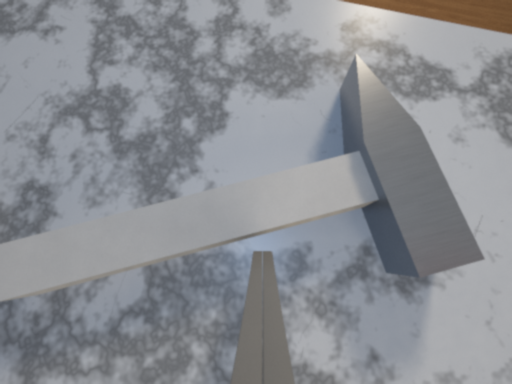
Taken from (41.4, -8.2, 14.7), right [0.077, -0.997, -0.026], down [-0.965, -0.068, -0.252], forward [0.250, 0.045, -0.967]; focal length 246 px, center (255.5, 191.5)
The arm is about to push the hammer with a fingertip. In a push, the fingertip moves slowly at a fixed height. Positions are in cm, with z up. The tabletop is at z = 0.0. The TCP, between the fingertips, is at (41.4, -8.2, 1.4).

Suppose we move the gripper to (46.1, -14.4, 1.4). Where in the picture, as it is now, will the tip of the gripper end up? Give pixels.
(378, 178)

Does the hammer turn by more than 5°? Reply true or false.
true
